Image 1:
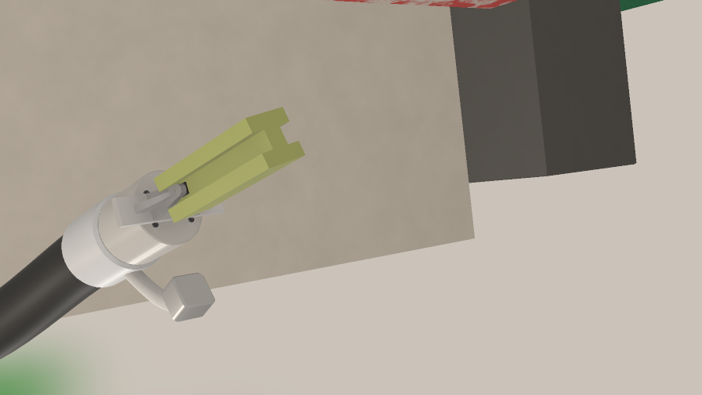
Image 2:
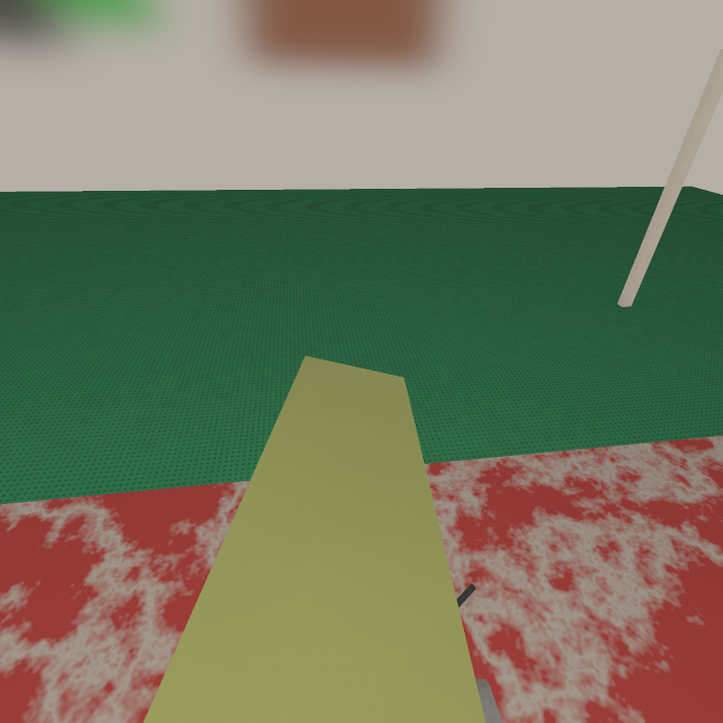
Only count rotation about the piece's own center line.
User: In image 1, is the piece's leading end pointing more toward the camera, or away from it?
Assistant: Toward

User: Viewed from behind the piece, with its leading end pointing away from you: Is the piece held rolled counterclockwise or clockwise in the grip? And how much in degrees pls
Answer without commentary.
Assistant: 11.4° clockwise

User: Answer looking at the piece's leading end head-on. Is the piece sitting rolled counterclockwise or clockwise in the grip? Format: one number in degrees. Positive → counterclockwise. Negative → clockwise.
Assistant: 11.4

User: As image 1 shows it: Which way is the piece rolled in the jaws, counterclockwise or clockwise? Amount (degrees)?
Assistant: 11.4° counterclockwise
